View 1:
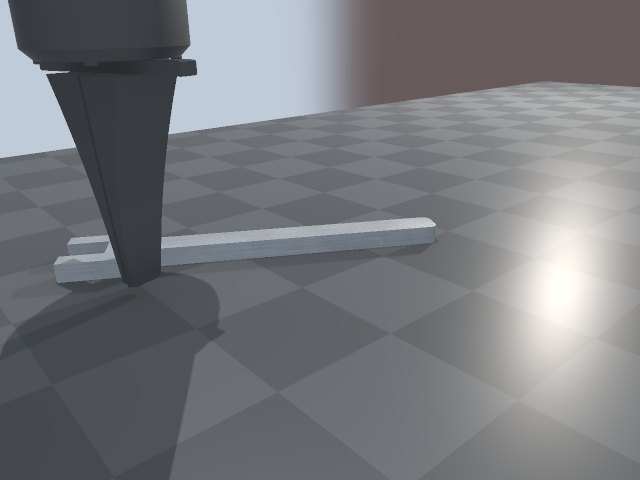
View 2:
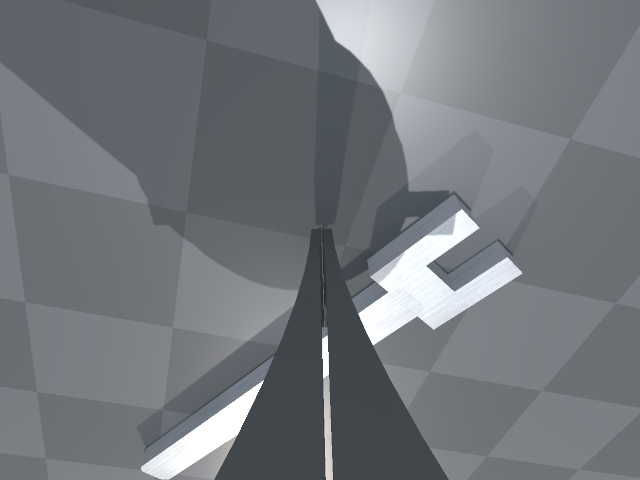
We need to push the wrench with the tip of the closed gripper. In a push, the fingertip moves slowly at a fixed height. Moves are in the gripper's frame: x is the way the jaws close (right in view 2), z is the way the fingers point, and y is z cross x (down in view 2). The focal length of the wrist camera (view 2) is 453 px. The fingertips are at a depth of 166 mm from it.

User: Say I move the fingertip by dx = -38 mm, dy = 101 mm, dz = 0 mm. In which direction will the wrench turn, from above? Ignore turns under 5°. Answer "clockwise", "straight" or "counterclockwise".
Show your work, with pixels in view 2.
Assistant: The push goes from [322, 246] to [250, 417].
In view 2, it goes mostly down.
The center of mass is at [303, 363].
The push's line passes left of the center of mass.
Pushing down, left of the center of mass, turns it counterclockwise.
Answer: counterclockwise
